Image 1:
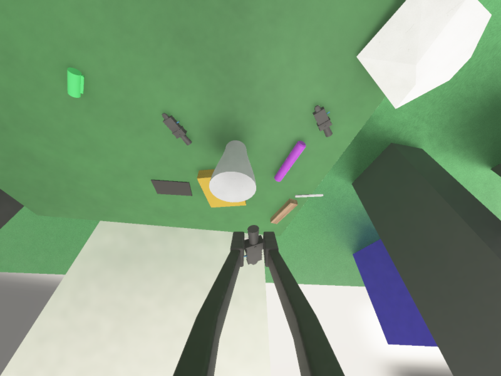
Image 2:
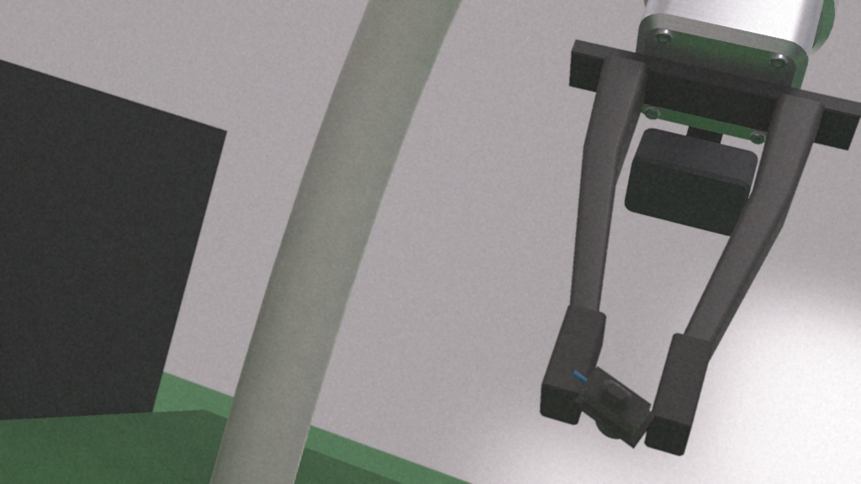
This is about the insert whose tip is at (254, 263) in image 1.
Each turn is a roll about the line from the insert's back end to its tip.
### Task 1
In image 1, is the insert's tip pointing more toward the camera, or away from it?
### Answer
away
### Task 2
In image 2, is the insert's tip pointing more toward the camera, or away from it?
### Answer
toward
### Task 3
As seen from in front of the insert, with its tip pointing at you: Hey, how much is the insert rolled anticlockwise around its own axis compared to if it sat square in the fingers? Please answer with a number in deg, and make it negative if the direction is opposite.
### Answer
-19.9
